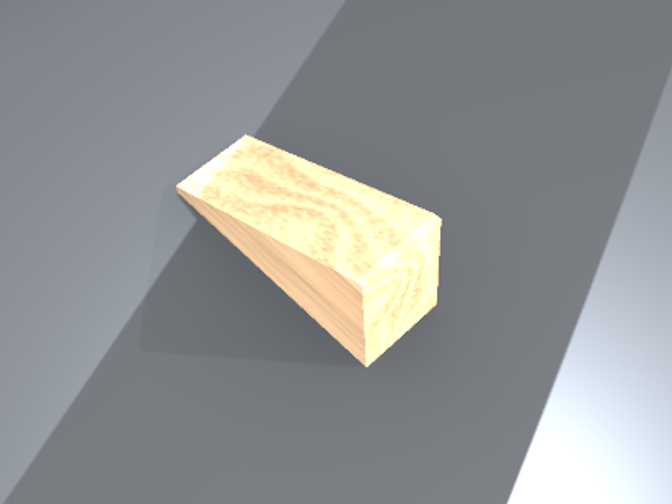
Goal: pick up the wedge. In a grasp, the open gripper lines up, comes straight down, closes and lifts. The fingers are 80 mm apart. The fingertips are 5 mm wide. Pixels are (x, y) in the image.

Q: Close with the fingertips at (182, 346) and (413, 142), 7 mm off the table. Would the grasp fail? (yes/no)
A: no
